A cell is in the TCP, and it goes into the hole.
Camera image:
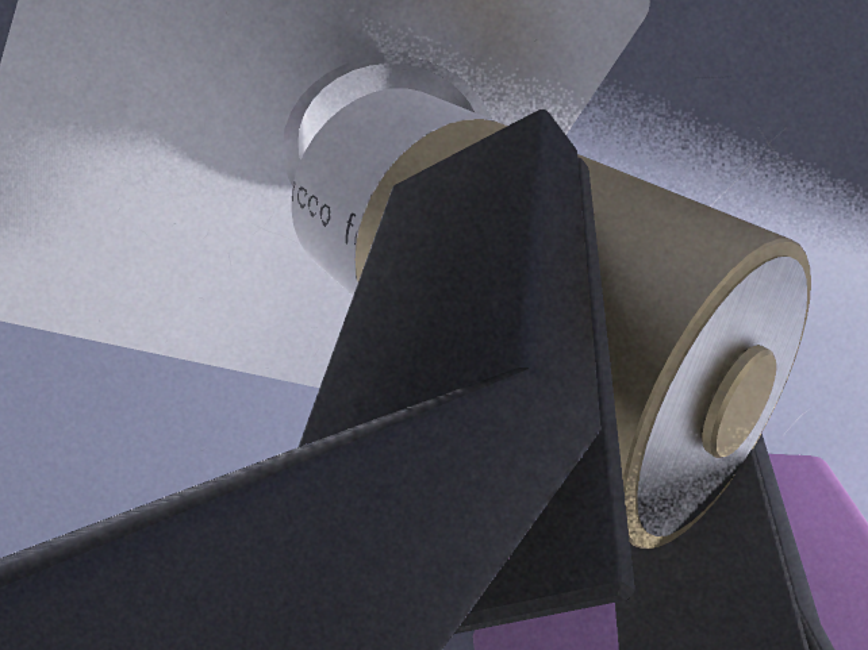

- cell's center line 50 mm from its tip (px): (732,396)
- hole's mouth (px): (393,154)
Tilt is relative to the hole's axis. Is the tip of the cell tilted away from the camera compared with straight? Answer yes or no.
yes
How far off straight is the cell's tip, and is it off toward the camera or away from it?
7°, away from the camera
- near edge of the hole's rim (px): (387,69)
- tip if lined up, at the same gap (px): (397,200)
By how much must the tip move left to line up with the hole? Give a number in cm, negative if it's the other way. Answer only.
-0.11
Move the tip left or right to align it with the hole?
right
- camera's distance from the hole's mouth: 9.6 cm
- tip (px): (387,185)
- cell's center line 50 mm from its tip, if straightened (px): (415,601)
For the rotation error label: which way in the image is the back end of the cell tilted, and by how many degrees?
Right, 30°
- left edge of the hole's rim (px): (297,160)
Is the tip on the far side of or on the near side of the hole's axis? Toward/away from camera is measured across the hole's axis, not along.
near side
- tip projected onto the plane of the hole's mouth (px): (384,140)
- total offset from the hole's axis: 0.26 cm
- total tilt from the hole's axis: 31°
